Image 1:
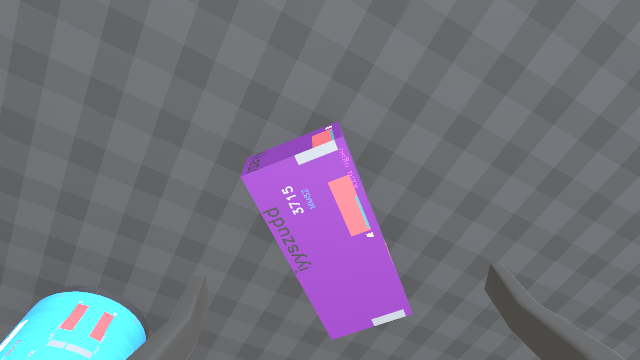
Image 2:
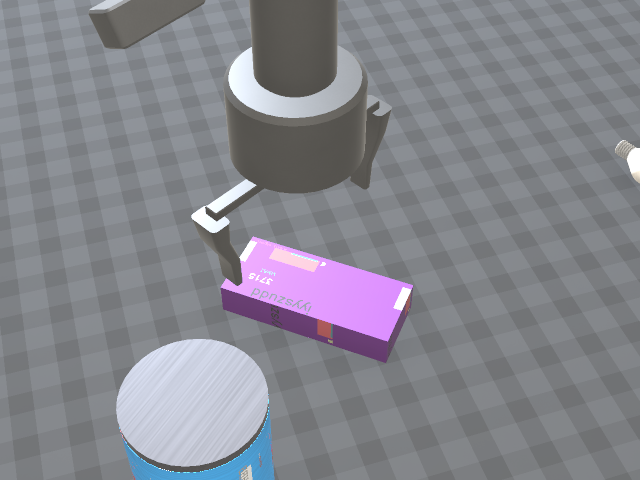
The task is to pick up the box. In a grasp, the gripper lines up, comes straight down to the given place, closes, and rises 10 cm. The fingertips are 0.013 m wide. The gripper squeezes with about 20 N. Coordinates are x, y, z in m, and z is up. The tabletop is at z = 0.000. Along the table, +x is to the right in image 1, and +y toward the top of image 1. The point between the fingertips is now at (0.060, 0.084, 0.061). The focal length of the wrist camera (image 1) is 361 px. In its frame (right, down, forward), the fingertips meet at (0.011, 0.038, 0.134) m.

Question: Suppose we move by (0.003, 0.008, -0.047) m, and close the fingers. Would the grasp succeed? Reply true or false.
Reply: true

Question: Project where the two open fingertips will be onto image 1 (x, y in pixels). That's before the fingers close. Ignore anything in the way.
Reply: (234, 206) and (451, 198)
